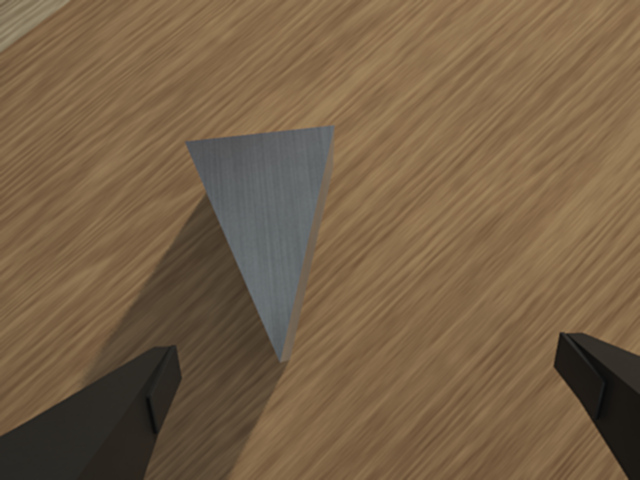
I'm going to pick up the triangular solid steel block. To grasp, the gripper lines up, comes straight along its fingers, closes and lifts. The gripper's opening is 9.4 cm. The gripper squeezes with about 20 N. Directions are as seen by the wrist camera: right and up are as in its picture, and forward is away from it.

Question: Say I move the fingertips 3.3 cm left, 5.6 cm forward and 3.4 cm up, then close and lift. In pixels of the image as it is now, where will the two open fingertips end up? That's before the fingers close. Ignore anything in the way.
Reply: [136, 230] and [389, 221]

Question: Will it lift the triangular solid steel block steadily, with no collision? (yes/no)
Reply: yes

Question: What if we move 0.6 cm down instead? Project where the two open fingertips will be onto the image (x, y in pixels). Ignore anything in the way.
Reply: [179, 386] and [555, 374]

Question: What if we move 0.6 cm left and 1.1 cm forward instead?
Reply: [169, 351] and [513, 339]

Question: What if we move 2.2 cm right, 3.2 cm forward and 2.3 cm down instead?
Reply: [278, 407] and [572, 398]

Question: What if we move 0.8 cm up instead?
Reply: [179, 328] and [555, 315]

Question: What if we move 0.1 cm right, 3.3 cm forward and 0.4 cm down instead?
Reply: [215, 345] and [507, 335]

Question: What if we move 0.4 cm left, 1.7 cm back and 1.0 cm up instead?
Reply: [135, 334] and [575, 319]

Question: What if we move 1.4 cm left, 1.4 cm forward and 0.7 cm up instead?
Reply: [145, 324] and [481, 312]
